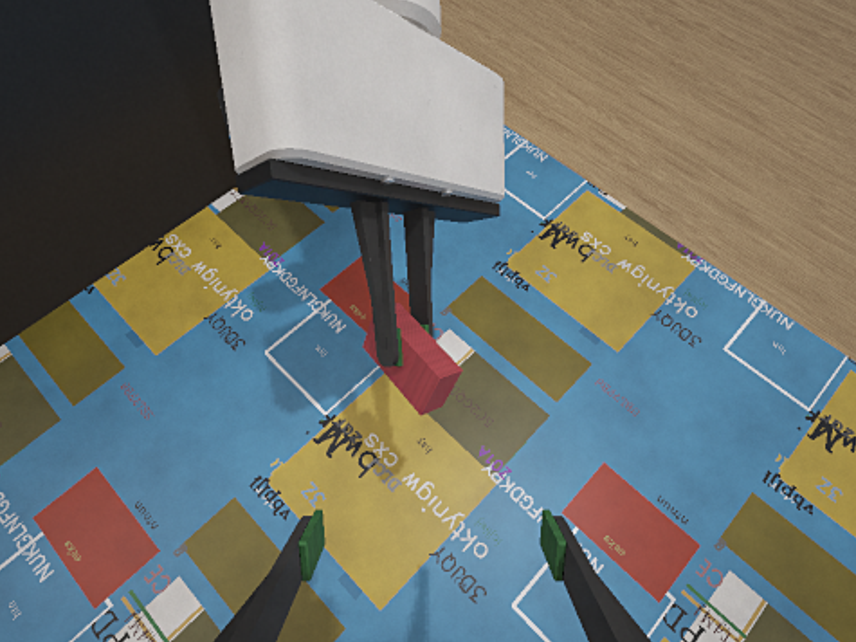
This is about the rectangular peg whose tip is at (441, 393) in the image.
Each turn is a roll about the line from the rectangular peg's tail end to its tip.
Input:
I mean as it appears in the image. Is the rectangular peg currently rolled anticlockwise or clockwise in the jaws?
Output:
anticlockwise
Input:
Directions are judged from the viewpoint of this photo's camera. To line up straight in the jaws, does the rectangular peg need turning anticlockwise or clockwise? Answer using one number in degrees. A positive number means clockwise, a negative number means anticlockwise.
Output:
6
